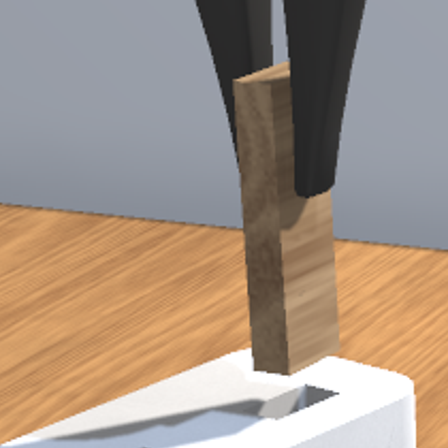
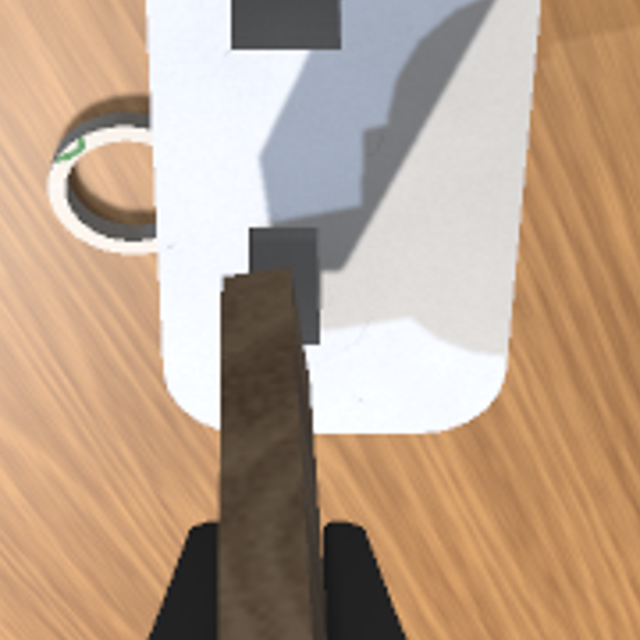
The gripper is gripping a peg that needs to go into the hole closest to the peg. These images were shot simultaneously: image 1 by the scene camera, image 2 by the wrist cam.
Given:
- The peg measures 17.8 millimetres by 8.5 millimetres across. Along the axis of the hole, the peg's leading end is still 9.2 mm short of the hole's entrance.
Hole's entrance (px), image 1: [291, 401]
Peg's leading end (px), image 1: [297, 360]
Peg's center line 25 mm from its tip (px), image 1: [289, 236]
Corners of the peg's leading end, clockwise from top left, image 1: [253, 370], [304, 345], [340, 350], [289, 376]
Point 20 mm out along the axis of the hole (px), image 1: [286, 305]
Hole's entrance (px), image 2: [285, 287]
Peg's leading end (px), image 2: [266, 328]
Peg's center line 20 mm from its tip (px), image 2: [270, 441]
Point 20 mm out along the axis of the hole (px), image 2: [286, 388]
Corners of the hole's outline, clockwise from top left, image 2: [249, 227], [322, 227], [320, 344], [250, 344]
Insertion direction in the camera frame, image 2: [0.00, -0.47, 0.88]
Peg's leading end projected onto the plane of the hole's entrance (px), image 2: [267, 284]
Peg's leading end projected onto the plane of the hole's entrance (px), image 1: [299, 404]
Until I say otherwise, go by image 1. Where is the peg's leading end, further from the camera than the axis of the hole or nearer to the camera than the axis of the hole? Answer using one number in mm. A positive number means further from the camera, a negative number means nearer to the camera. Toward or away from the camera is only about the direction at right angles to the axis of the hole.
-1.9
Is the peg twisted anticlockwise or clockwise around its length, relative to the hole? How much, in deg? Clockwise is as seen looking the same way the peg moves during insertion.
Anticlockwise, 8 degrees
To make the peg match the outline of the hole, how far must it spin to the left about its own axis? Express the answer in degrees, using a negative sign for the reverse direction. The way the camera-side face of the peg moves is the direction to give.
+8
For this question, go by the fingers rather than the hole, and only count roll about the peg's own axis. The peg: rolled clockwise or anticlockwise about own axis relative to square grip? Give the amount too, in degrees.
Anticlockwise, 8 degrees
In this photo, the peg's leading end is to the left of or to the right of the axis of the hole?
Right
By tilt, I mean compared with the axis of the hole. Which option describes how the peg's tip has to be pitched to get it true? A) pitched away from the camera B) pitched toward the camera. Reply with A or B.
A
